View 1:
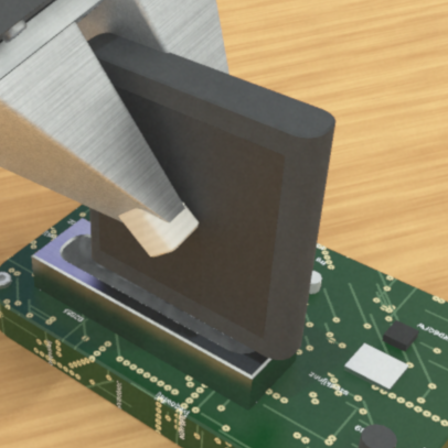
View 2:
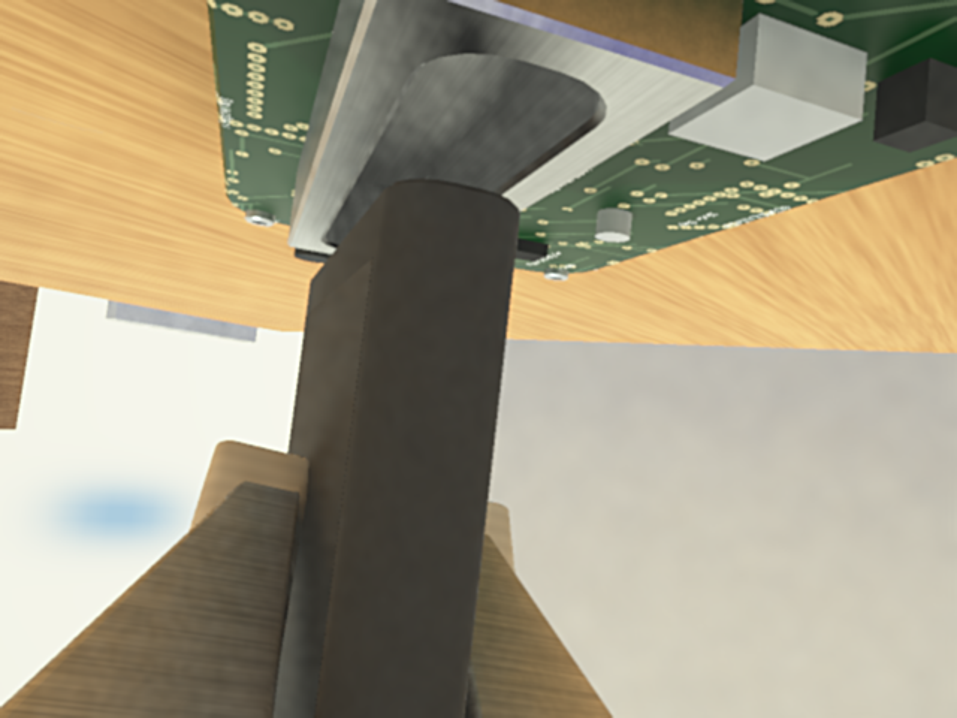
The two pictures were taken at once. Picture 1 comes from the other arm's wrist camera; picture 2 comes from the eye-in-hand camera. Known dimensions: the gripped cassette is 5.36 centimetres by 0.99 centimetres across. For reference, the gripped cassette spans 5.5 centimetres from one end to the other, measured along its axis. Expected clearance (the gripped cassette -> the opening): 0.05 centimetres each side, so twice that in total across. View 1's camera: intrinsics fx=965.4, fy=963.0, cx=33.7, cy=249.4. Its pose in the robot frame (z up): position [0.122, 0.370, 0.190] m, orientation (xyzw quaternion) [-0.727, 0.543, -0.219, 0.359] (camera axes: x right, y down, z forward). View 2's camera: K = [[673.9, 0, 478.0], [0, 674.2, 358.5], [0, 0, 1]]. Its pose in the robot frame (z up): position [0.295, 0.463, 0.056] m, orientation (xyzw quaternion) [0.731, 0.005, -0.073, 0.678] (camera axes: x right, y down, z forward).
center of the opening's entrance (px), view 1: (158, 289)
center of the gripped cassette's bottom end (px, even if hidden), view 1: (190, 296)
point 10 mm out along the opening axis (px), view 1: (159, 256)
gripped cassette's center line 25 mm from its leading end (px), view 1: (194, 207)
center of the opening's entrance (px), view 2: (413, 201)
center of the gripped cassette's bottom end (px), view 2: (384, 254)
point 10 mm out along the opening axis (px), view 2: (400, 310)
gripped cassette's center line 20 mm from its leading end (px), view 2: (359, 450)
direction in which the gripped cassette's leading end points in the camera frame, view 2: [0.11, -0.99, 0.07]
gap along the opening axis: 3.4 mm
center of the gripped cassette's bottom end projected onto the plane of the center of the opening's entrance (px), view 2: (388, 222)
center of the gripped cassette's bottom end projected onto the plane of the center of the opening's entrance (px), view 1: (189, 307)

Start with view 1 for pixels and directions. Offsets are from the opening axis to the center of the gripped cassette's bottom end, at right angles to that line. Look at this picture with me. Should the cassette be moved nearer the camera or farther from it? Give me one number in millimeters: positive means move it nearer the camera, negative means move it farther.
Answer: -5.7 mm

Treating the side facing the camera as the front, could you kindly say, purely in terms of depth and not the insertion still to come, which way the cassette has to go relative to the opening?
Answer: Toward the back

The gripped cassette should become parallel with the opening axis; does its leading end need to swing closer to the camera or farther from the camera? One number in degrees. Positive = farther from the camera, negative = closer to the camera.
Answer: 0

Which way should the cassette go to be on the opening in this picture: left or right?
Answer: left

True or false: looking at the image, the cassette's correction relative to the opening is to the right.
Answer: False

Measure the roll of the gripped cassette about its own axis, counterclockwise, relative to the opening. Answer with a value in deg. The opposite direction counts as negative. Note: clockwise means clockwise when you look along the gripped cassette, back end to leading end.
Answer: -1
